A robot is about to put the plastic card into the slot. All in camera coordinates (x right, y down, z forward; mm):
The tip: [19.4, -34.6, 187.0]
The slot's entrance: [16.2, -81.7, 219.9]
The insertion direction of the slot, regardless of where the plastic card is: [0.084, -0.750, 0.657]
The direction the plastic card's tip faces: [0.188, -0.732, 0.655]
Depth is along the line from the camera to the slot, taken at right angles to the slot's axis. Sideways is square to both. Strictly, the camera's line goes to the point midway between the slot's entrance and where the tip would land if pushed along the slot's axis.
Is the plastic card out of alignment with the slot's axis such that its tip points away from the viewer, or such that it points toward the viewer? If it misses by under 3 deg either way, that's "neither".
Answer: neither
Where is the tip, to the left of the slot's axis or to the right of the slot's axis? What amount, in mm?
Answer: 8 mm right
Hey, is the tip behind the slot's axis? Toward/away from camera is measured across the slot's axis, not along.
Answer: Yes
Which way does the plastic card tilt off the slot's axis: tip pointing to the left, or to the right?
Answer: Right
